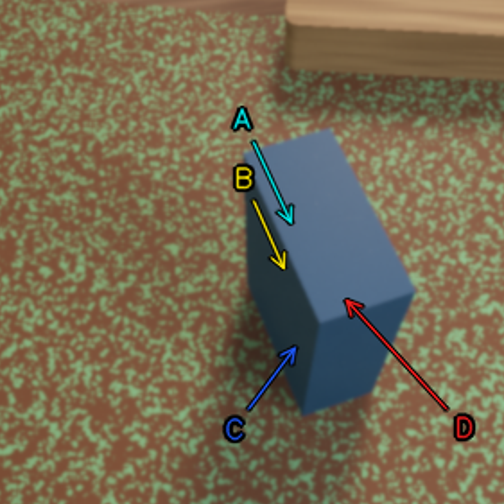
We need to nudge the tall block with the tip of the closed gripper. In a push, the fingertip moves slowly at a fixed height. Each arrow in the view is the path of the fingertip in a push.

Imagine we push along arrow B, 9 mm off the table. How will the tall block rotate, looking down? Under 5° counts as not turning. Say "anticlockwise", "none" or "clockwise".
none
